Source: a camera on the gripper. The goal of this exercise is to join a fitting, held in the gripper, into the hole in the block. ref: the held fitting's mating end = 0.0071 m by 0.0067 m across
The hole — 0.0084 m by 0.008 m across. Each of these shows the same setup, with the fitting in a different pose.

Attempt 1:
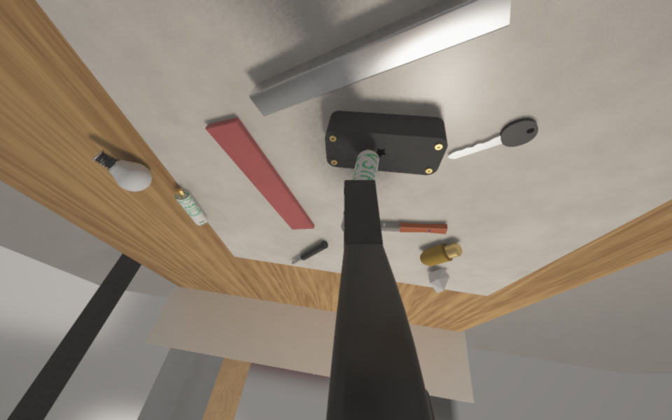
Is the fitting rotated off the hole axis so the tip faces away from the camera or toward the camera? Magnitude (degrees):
Away, 4°
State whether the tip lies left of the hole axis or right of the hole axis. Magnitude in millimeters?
Left, 7.2 mm
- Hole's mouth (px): (380, 152)
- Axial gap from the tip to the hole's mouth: 0.4 mm

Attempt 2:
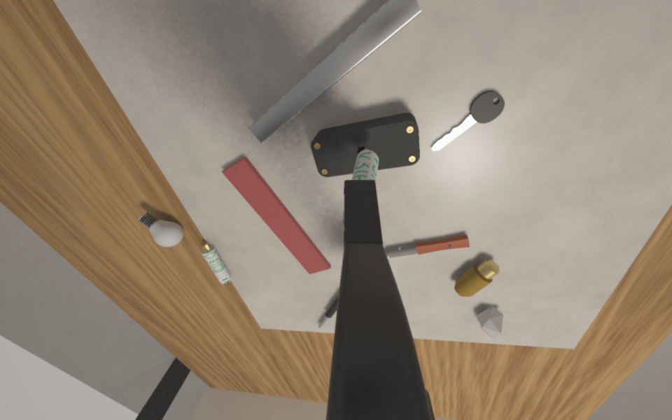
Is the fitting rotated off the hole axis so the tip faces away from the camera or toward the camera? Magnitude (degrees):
Toward, 16°
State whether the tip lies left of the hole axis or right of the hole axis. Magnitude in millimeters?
Right, 5.4 mm
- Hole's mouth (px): (361, 150)
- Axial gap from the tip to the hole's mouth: 13.8 mm
